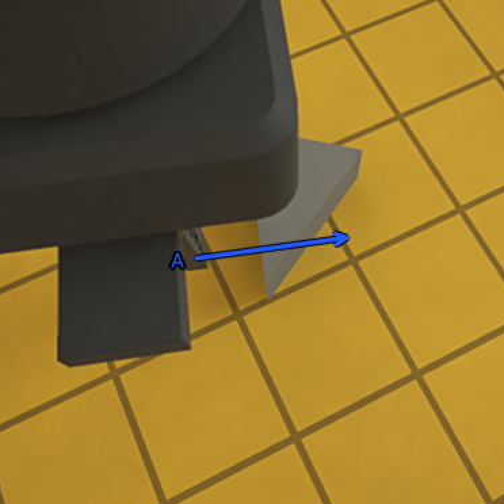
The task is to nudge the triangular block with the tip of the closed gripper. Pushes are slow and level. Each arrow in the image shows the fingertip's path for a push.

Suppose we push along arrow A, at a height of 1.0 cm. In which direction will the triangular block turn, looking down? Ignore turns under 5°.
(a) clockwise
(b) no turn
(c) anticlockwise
c

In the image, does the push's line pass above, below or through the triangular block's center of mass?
Below it
